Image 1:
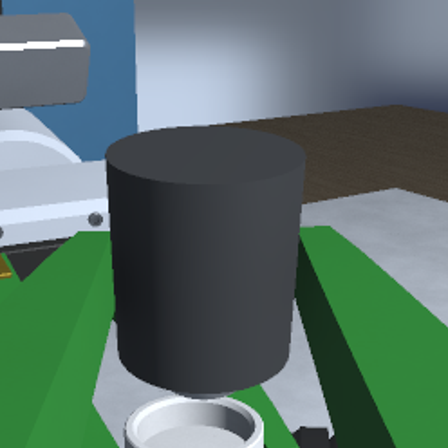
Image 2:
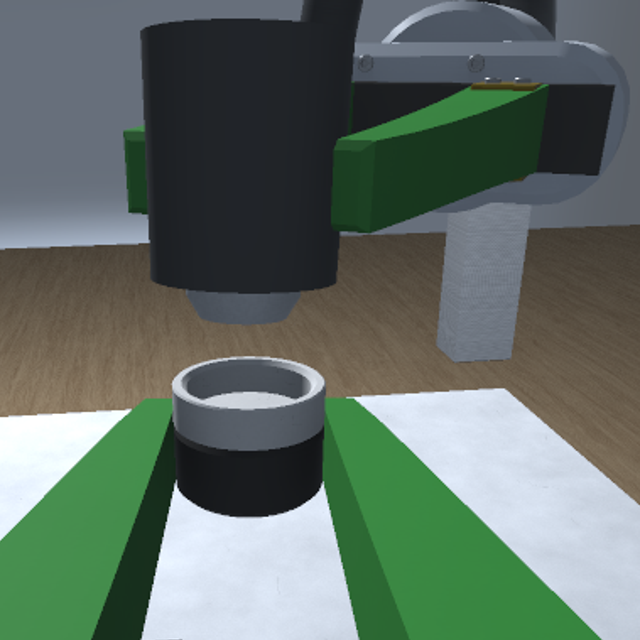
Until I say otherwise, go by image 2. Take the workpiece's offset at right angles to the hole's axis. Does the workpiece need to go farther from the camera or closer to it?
Closer to the camera, by 2.9 mm.
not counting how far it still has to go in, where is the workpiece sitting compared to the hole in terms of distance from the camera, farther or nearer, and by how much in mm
farther, 2.9 mm
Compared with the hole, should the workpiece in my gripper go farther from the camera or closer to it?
It should go closer to the camera.
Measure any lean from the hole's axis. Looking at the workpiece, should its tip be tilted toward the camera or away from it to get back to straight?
away
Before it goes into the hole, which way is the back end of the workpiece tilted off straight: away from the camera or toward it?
The back end is tilted 5° away from the camera.
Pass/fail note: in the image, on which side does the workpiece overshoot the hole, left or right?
Left
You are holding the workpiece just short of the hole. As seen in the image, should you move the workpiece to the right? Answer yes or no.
Yes
